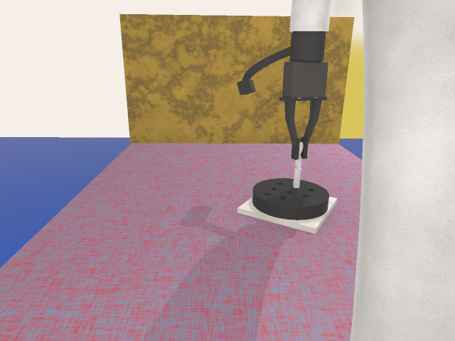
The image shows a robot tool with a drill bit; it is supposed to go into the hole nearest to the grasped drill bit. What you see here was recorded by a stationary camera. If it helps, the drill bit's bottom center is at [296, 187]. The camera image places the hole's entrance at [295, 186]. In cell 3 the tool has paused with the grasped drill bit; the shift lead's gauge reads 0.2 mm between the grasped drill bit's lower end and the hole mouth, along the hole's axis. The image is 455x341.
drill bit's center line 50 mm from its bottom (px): [298, 162]
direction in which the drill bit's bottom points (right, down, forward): [-0.01, 0.95, 0.31]
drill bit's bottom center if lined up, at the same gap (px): [295, 186]
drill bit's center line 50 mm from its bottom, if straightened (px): [298, 162]
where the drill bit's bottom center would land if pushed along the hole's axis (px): [296, 187]
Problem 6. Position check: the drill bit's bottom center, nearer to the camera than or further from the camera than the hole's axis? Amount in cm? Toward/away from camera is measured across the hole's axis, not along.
Can't tell exactly from this view: somewhere between 0.80 cm nearer and 1.50 cm further. I'd look again from closer, or from another side.
